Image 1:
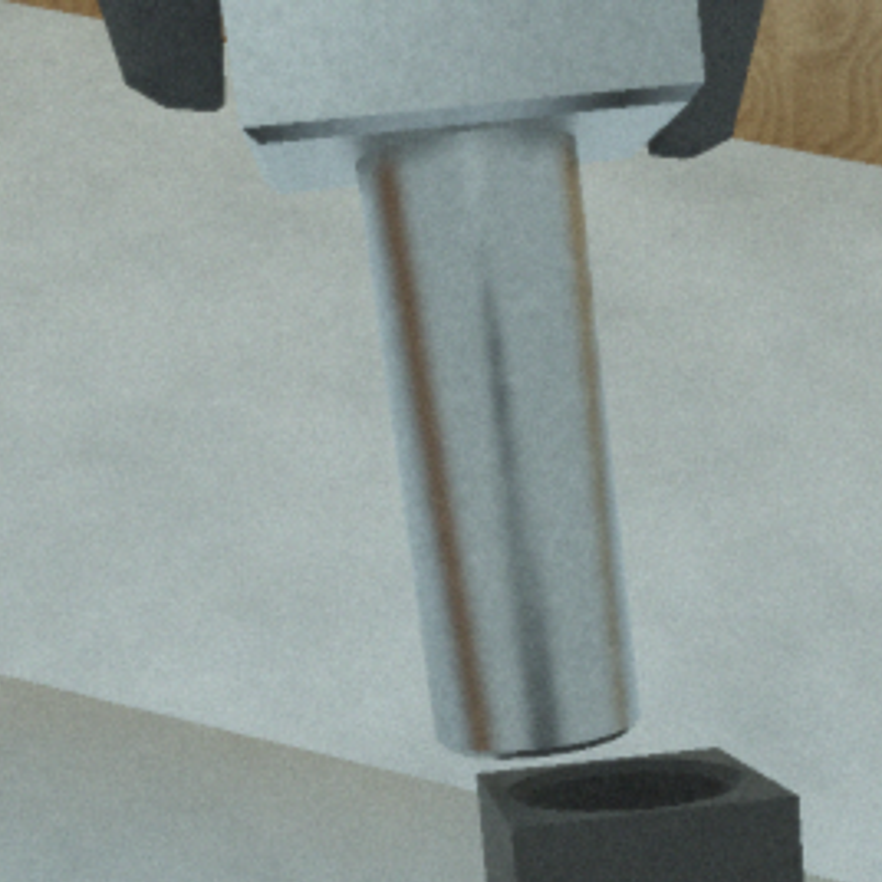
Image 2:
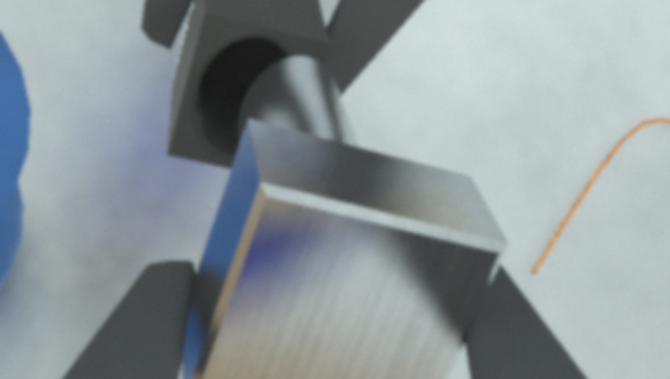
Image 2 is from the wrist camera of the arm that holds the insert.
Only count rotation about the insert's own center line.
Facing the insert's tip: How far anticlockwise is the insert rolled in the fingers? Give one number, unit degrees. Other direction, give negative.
19.0
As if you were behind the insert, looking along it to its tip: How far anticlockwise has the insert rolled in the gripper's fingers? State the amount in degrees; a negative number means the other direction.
-19.0
